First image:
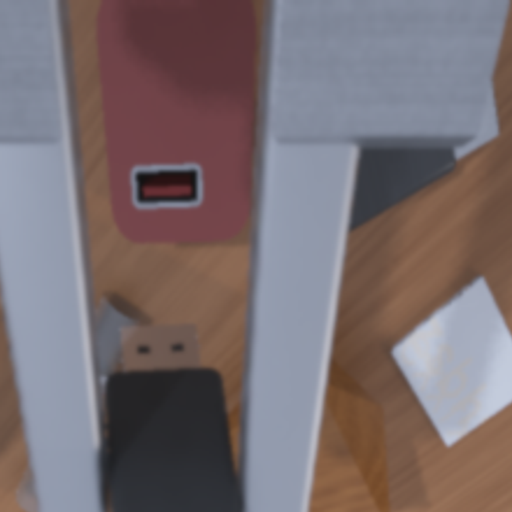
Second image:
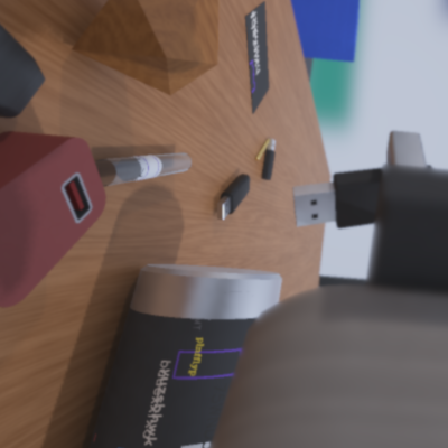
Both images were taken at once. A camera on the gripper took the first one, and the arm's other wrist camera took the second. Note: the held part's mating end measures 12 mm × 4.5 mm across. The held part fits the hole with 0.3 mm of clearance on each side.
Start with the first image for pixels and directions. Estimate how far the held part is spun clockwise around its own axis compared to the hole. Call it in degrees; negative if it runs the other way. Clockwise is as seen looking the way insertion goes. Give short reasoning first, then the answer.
Across its leading end, its midline runs from (121, 339) to (195, 336)
Matched to the hole, that would run from (121, 341) to (195, 335)
So it's rolled about 2° clockwise
Answer: 2
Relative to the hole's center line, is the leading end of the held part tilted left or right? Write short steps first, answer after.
Leading end at (158, 338)
30 mm back along its center line: (172, 477)
If it were straight, that would be at (153, 431)
The difference has a component of 17.1 px right
At about 7.05 px/mm, that's 17.1 / 7.05 = 2.4 mm
Its rear end leans asin(2.4 / 30) = 5° that way, so its leading end points left
Answer: Left
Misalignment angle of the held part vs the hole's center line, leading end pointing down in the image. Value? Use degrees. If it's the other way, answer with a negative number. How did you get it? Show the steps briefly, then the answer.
Leading end at (158, 338)
30 mm back along its center line: (172, 477)
If it were straight, that would be at (153, 431)
The difference has a component of 48.8 px down in the image
At about 7.04 px/mm, that's 48.8 / 7.04 = 6.9 mm
Its rear end leans asin(6.9 / 30) = 13° that way, so its leading end points up in the image
Answer: -13
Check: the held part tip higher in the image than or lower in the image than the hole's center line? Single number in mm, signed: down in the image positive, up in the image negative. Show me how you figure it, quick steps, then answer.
Leading end at (158, 338), hole at (167, 186)
Gap along the axis ≈ 59.1 mm
Pushed straight in, it lands at (164, 215)
Its miss has a component of 29.2 px down in the image
Scale that way ≈ 6.25 px/mm
Offset = 29.2 / 6.25 = 4.7 mm
Answer: 4.7
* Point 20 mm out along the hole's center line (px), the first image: (165, 219)
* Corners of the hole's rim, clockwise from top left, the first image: (134, 171), (198, 168), (198, 201), (136, 203)
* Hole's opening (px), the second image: (77, 198)
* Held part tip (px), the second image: (294, 207)
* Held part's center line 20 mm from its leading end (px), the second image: (360, 198)
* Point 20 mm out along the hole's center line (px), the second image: (150, 204)
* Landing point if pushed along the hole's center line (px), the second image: (90, 189)
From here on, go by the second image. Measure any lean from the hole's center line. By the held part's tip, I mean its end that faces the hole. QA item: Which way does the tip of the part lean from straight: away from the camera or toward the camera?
The tip leans 7° toward the camera.
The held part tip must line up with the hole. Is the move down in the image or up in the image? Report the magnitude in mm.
Down, 2.8 mm
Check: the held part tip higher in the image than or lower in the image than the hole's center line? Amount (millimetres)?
Higher, 2.8 mm
